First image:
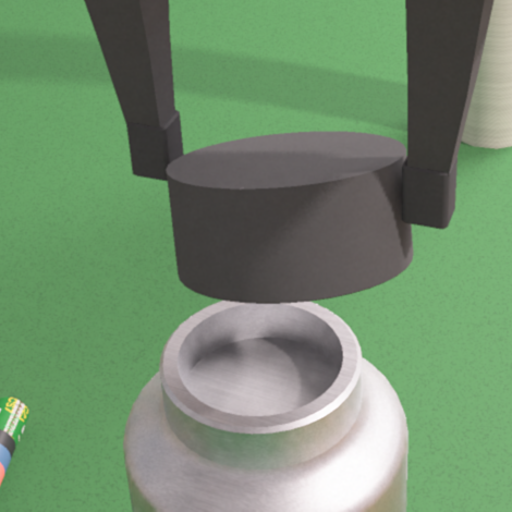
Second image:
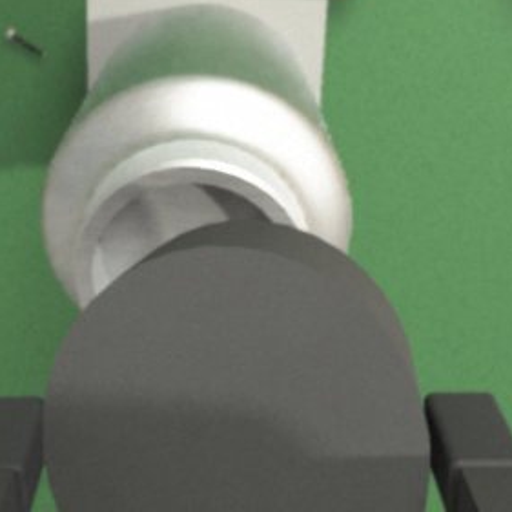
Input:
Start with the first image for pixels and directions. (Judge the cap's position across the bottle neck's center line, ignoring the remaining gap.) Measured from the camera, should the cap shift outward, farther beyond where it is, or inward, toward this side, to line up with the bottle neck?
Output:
Outward
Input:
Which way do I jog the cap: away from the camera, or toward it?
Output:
away
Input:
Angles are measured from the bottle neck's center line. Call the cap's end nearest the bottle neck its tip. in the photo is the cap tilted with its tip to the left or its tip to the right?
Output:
right
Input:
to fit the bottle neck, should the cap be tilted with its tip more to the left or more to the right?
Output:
left
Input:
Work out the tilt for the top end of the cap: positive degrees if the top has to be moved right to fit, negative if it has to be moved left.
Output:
+2°
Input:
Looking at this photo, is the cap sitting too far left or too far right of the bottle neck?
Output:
It's sitting too far right.
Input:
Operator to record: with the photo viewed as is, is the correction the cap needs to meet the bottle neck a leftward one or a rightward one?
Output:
Leftward
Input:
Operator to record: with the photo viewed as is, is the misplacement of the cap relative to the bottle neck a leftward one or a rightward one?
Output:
Rightward
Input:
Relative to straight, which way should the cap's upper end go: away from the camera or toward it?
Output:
Its upper end should go toward the camera.
